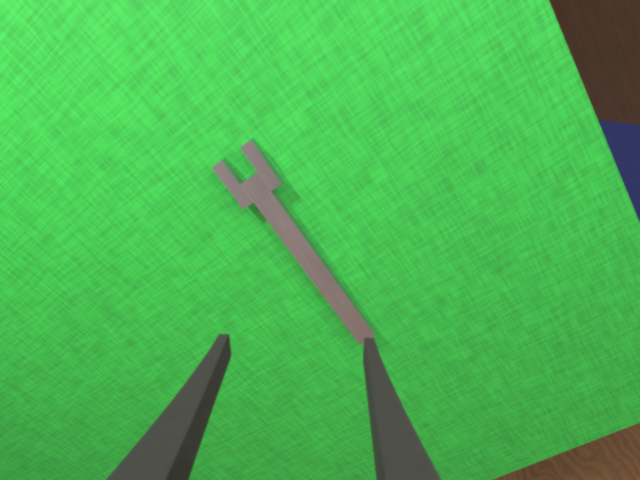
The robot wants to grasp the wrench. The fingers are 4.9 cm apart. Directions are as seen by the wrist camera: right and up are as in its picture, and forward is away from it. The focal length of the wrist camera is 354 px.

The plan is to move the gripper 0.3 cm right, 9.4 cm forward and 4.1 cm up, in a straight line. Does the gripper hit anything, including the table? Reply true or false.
false

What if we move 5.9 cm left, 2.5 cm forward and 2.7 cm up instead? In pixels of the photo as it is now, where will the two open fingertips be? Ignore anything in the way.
(109, 267) and (220, 269)

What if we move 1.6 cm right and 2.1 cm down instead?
(274, 400) and (407, 404)
